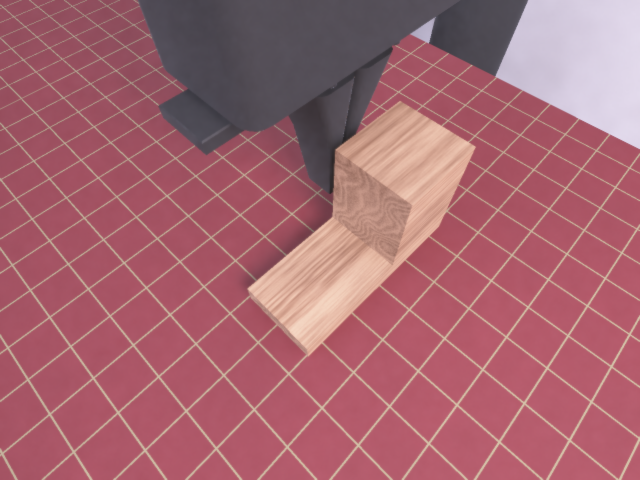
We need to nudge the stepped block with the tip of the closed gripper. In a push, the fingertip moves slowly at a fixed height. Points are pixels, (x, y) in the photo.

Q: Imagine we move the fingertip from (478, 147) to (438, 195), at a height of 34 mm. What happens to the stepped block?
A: It slides, and turns clockwise by about 5° (seen from above).
